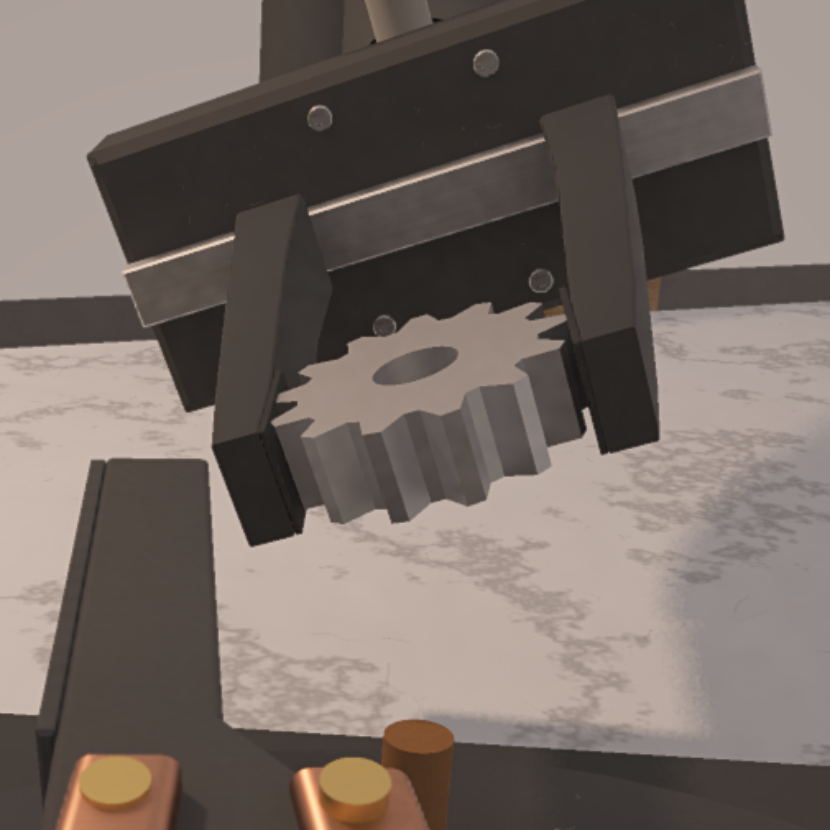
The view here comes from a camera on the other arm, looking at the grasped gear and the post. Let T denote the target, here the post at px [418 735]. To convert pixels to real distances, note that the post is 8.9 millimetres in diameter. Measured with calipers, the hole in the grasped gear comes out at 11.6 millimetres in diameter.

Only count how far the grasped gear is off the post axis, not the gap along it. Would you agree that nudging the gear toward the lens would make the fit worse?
No

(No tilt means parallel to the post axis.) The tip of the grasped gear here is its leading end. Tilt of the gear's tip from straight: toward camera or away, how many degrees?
Away, 7°

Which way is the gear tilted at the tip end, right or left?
Right

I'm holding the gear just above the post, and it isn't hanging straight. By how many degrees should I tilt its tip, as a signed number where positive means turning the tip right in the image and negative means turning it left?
-20°

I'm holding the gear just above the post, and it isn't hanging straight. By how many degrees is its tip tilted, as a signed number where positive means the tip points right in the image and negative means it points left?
20°
